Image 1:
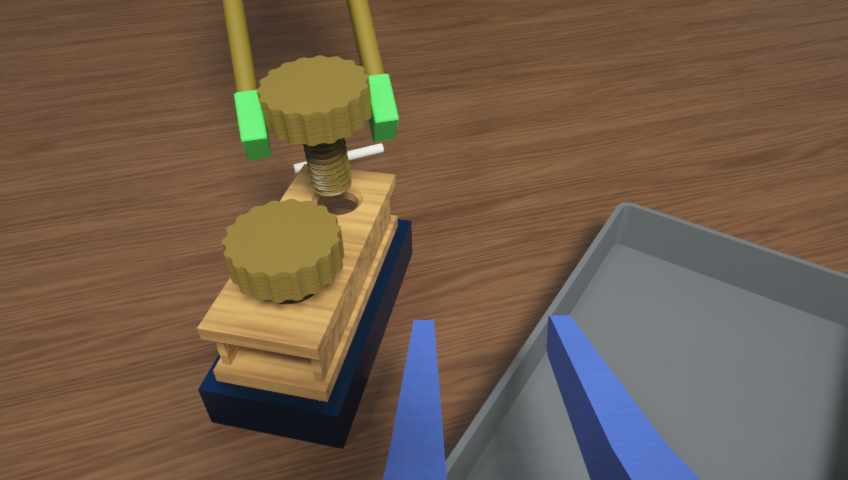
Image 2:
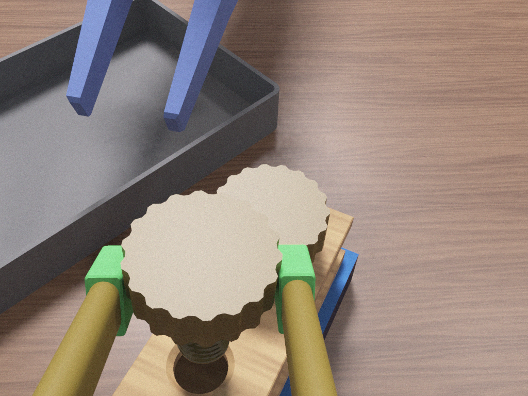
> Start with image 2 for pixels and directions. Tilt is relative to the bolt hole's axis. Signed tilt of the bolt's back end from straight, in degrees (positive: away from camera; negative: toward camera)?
+3°
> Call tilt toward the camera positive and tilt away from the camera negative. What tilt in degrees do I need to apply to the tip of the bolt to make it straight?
-3°
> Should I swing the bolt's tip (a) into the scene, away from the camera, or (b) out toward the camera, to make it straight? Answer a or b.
a
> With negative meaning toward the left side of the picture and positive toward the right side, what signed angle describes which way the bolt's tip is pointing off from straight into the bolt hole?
-3°
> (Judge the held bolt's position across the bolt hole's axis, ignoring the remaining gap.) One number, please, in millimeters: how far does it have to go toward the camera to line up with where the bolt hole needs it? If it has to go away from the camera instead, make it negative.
+3.0 mm
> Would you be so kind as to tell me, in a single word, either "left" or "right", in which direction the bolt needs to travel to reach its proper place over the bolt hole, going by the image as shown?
left
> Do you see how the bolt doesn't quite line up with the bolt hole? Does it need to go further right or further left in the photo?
It needs to go further left.
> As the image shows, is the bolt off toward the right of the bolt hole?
Yes
